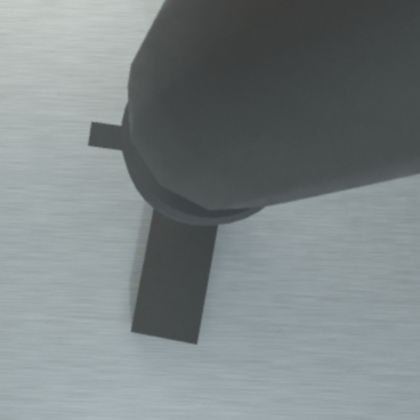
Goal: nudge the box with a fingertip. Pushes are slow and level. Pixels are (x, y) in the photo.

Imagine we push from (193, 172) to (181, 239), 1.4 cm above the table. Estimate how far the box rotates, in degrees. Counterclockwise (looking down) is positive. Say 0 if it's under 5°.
0
